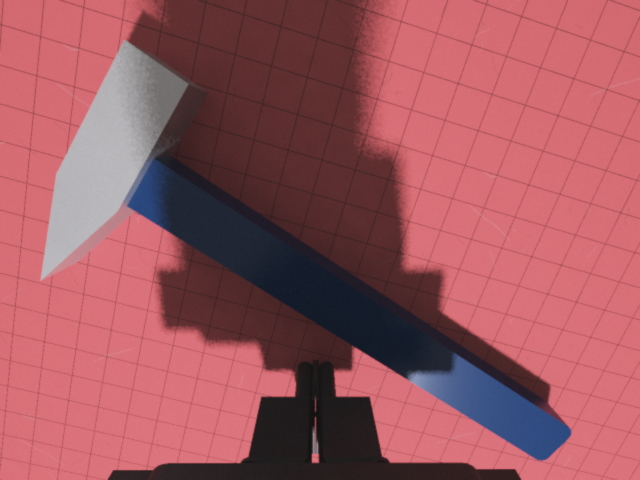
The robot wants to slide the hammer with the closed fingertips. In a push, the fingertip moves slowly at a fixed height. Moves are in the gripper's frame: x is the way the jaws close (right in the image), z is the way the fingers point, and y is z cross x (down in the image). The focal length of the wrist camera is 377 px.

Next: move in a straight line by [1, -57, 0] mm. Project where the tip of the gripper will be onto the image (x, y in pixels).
[319, 254]

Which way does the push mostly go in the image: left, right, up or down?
up

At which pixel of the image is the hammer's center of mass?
[159, 180]

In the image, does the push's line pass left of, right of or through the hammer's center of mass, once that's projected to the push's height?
Right of it

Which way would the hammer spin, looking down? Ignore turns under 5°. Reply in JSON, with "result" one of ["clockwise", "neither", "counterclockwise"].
{"result": "counterclockwise"}

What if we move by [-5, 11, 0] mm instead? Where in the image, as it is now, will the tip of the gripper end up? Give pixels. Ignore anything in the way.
[303, 407]

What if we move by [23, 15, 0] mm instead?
[368, 414]
